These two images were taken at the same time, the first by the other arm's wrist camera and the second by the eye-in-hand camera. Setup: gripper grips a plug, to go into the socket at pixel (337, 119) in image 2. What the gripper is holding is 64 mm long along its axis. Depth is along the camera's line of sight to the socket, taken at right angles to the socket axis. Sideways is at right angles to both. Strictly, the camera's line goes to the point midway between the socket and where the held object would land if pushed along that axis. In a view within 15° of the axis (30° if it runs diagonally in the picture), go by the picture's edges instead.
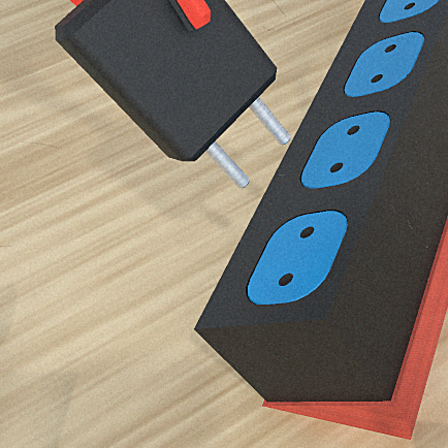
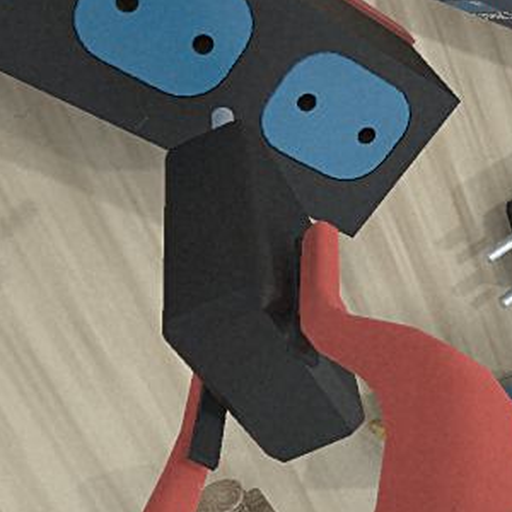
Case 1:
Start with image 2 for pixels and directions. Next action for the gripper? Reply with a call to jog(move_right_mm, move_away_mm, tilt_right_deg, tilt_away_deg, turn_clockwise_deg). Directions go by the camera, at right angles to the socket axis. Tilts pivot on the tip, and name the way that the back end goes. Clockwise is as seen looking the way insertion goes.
jog(22.7, 13.7, 6, -4, -29)
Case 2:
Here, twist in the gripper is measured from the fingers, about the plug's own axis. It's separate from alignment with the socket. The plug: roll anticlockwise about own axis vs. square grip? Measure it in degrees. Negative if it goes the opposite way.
-29
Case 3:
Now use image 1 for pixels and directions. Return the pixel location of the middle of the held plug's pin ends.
[265, 162]
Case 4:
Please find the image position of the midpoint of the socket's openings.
[296, 255]
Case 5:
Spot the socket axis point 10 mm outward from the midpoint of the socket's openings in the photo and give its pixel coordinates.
[279, 232]
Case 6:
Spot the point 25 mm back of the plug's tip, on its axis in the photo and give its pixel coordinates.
[211, 99]
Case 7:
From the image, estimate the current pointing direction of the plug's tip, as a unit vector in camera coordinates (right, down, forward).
[0.52, 0.62, 0.59]
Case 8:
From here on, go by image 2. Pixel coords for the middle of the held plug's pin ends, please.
[242, 147]
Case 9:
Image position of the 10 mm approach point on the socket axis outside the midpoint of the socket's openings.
[348, 138]
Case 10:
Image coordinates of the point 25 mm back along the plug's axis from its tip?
[251, 221]
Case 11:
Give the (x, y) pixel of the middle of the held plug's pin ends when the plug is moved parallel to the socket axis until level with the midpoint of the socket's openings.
[231, 110]
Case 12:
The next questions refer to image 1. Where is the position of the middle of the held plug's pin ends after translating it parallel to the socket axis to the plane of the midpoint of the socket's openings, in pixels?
[294, 203]
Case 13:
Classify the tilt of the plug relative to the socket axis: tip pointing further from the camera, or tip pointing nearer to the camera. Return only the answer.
Nearer
